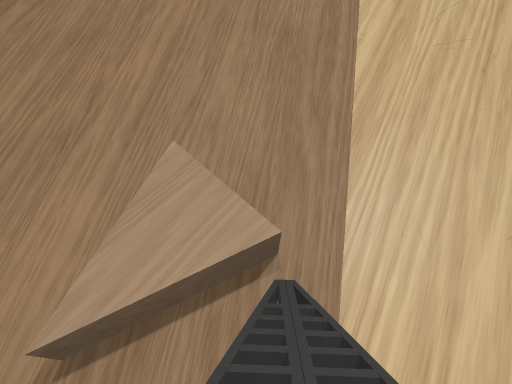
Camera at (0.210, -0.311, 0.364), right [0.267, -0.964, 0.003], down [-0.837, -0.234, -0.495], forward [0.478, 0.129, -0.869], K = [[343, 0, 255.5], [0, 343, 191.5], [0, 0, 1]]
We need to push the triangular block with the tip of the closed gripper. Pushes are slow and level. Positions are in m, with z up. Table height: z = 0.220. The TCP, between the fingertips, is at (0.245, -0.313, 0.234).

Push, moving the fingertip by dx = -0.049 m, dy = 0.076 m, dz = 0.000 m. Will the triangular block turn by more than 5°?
No.
